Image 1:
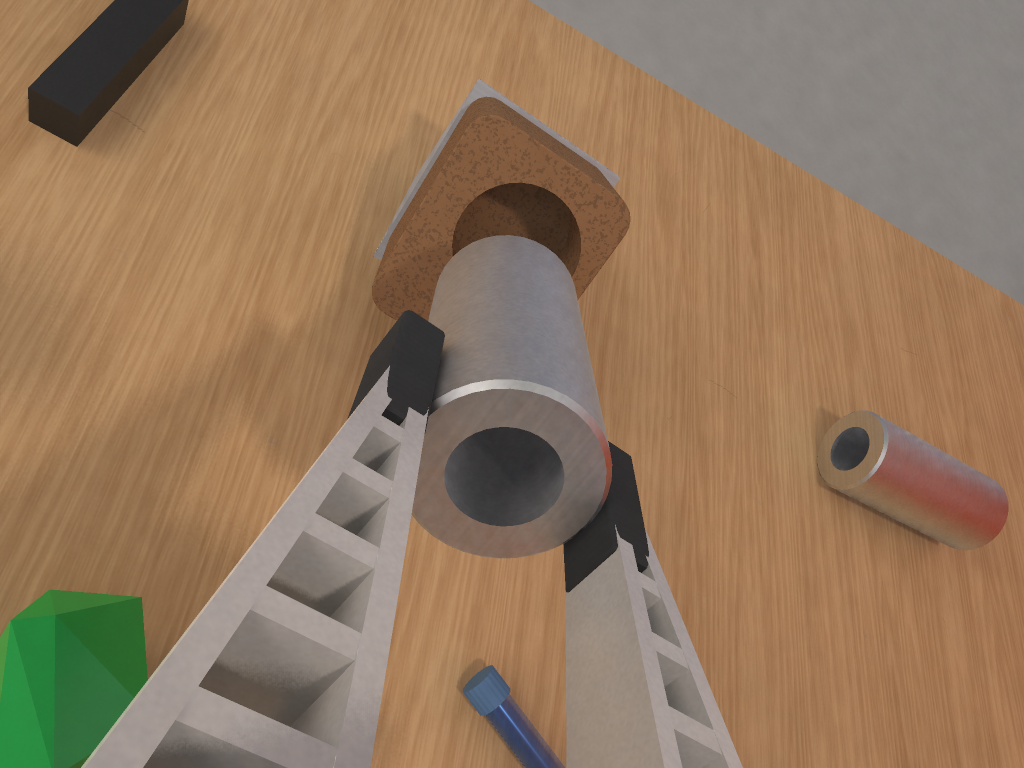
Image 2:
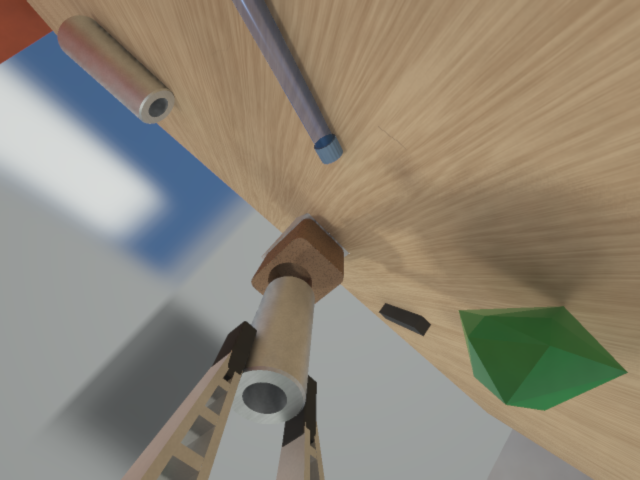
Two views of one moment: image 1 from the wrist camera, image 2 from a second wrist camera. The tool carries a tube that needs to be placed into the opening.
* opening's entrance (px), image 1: [516, 248]
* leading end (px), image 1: [505, 304]
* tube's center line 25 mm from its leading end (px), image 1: [505, 345]
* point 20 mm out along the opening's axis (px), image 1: [520, 269]
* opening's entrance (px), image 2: [290, 282]
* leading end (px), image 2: [289, 298]
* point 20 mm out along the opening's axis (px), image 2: [285, 296]
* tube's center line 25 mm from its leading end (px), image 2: [283, 321]
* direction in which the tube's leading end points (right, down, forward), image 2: [0.03, -0.37, 0.93]
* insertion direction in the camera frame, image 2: [0.08, -0.40, 0.92]
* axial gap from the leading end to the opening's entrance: 29.3 mm
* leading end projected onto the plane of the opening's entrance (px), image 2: [296, 277]
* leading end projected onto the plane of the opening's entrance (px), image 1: [501, 269]
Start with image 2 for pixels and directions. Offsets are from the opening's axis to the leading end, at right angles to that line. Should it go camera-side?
No.
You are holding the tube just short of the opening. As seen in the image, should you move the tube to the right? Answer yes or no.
No
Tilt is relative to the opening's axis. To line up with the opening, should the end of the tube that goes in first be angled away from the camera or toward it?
toward
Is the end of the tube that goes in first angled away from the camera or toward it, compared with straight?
away
